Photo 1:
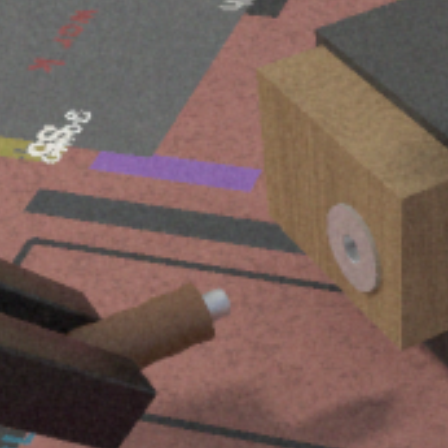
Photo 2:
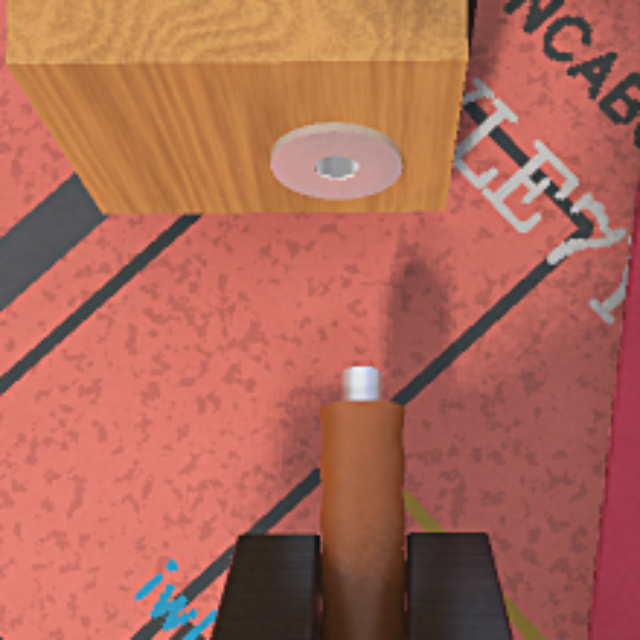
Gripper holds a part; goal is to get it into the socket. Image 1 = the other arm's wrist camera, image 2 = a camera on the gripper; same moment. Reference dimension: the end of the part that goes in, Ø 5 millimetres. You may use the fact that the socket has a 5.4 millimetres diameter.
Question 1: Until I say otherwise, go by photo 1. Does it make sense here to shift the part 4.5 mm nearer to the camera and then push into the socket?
Not yet. That move goes the wrong way. Shift the part 4.5 mm further from the camera. Then slide it straight in.
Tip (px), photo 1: (224, 301)
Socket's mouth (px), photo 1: (351, 249)
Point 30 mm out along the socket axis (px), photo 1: (204, 311)
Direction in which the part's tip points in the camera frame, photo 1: [0.85, -0.39, 0.36]
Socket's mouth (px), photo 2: (336, 167)
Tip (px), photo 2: (361, 372)
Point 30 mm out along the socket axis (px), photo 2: (338, 400)
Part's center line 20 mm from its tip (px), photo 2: (363, 535)
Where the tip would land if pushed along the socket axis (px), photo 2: (360, 154)
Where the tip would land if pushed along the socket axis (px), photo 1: (359, 243)

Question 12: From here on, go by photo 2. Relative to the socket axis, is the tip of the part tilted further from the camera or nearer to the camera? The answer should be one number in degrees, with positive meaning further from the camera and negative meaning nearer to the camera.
0
